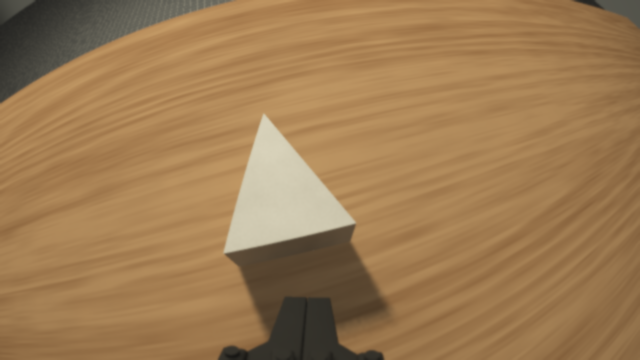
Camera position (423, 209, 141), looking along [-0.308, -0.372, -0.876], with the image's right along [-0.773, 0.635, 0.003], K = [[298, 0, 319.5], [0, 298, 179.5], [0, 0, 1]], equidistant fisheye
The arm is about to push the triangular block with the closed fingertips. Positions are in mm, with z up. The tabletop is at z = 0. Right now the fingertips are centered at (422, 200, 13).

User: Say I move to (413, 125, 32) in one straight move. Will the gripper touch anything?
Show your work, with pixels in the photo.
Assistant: Path of the gripper's tip: (307, 311) to (218, 158)
Height above the table: 13 mm to 32 mm
After 24 mm, a finger hits the triangular block at (255, 247).
Answer: Yes
